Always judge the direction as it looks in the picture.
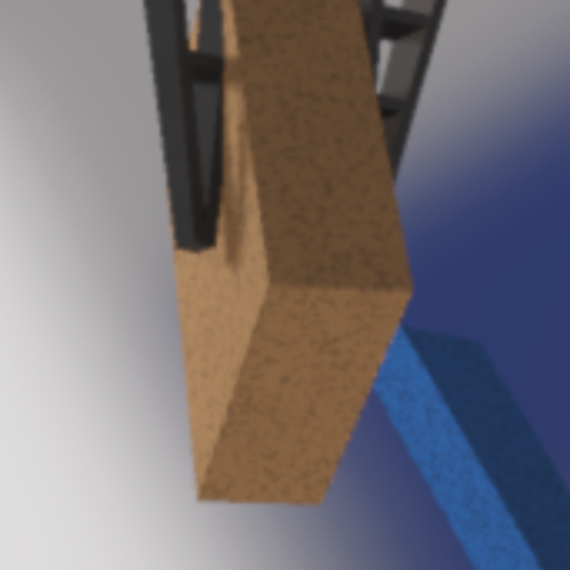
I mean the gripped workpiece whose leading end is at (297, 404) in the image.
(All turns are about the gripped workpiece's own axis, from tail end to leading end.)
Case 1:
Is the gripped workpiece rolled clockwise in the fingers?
no

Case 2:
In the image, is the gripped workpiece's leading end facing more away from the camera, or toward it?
toward

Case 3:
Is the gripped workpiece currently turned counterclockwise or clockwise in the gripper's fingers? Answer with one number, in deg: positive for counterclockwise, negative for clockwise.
17
